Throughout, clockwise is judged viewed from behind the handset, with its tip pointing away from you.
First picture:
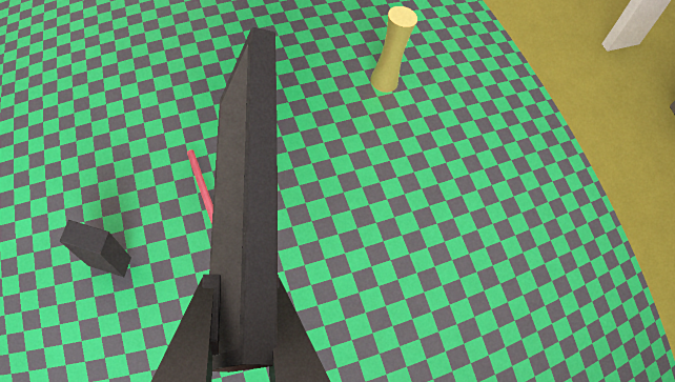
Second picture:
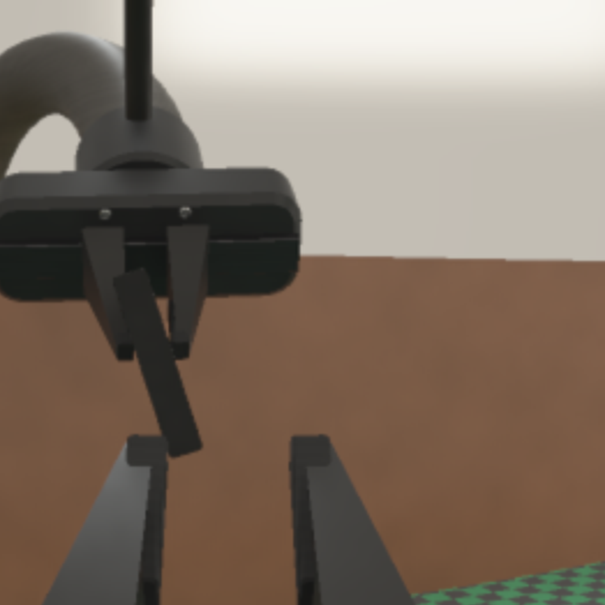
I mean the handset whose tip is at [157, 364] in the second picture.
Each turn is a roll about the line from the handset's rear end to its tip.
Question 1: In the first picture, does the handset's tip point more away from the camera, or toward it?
away

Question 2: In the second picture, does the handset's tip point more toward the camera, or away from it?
toward

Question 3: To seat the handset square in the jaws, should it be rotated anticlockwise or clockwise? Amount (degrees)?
anticlockwise, 16°
